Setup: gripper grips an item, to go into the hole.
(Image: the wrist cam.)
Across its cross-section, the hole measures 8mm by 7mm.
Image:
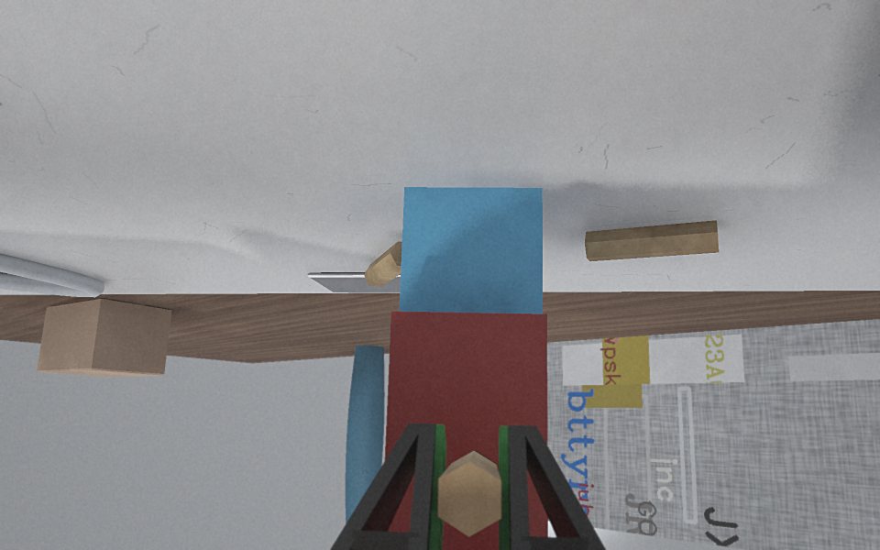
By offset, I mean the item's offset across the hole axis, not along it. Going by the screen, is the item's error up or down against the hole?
The error is up on the screen.
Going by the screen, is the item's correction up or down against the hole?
The correction is down on the screen.
